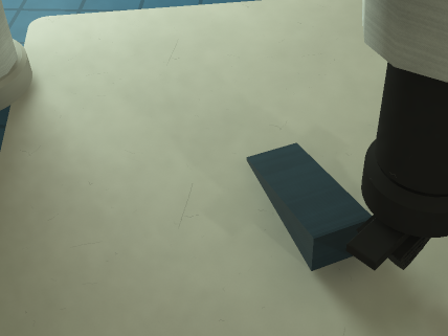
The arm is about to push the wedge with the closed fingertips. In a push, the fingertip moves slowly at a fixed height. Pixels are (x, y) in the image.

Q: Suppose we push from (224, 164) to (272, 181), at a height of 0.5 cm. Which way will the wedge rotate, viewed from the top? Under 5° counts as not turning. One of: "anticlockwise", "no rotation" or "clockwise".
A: clockwise
